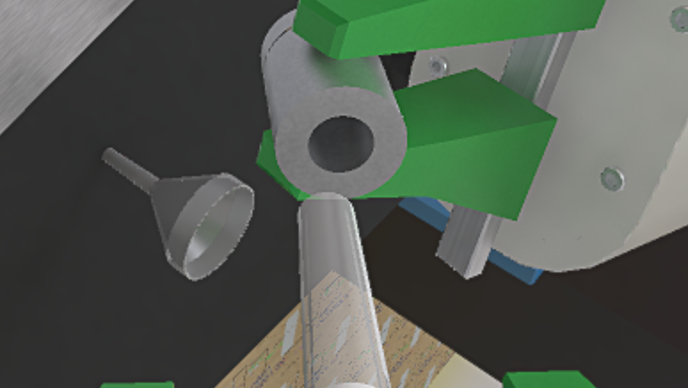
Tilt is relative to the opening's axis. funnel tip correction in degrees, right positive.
-3
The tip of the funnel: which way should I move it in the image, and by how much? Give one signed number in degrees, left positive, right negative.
3°
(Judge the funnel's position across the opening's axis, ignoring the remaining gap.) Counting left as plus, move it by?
-4 mm
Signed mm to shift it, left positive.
-4 mm
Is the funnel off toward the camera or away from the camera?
toward the camera
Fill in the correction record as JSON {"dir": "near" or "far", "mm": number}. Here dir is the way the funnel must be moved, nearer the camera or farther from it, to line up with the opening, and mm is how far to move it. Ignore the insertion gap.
{"dir": "far", "mm": 8}
